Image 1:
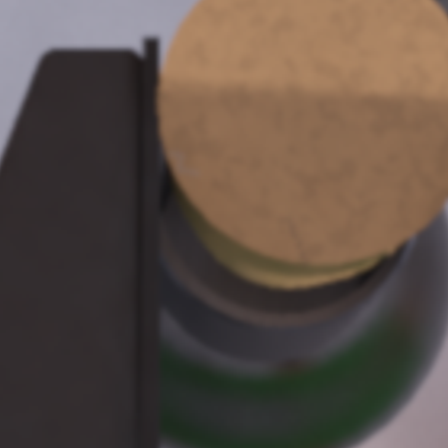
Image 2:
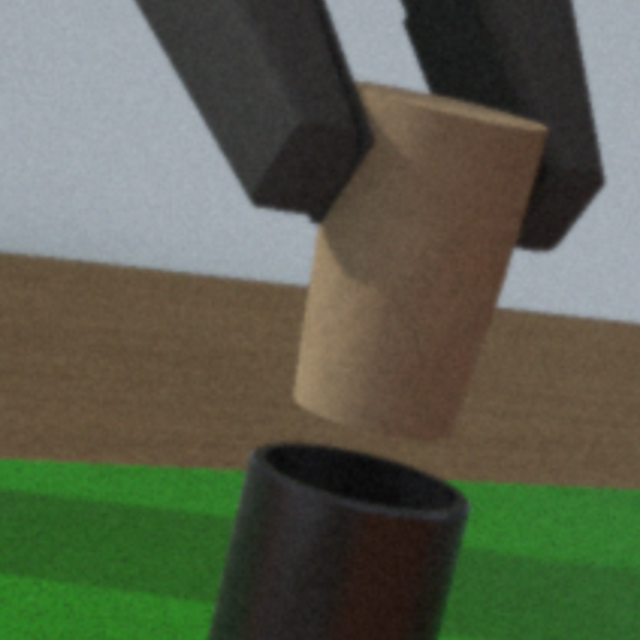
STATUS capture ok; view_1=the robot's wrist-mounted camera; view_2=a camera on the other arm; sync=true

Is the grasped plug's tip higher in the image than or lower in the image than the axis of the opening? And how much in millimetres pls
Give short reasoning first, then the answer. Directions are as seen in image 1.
Tip at [287, 182], opening at [282, 190]
Gap along the axis ≈ 6.3 mm
Pushed straight in, it lands at [283, 195]
Its miss has a component of 4.6 px down in the image
Scale that way ≈ 12.36 px/mm
Offset = 4.6 / 12.36 = 0.4 mm
Answer: lower, 0.4 mm

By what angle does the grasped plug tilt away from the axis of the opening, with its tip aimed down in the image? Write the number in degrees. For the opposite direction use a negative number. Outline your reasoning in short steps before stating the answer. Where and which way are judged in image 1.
Tip at [287, 182]
30 mm back along its center line: [316, 108]
If it were straight, that would be at [316, 108]
The difference has a component of 0.0 px up in the image
At about 15.56 px/mm, that's 0.0 / 15.56 = 0.0 mm
Its top leans asin(0.0 / 30) = 0° that way
Answer: 0

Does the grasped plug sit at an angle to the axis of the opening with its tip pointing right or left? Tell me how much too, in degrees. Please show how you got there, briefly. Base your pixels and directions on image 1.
Tip at [287, 182]
30 mm back along its center line: [316, 108]
If it were straight, that would be at [316, 108]
The difference has a component of 0.0 px right
At about 15.83 px/mm, that's 0.0 / 15.83 = 0.0 mm
Its top leans asin(0.0 / 30) = 0° that way
Answer: 0°
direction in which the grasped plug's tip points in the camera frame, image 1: [0.00, 0.24, 0.97]
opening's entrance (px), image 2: [361, 476]
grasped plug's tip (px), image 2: [373, 414]
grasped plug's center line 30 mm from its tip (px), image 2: [443, 119]
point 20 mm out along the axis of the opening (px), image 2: [407, 282]
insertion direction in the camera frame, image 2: [-0.23, 0.96, 0.14]
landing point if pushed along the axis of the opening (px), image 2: [358, 475]
